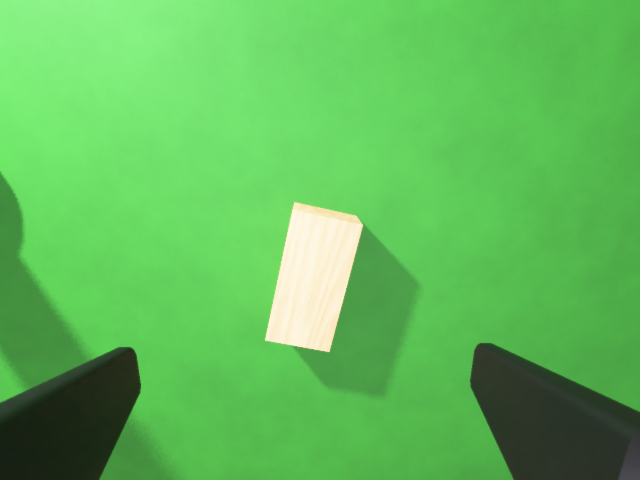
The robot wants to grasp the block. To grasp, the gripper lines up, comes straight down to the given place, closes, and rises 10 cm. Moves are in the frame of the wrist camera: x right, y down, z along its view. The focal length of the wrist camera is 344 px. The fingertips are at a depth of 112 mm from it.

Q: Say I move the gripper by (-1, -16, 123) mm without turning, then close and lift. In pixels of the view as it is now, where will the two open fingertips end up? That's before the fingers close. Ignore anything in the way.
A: (232, 278) and (391, 277)

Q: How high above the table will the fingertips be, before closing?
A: 18 mm

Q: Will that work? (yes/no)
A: yes
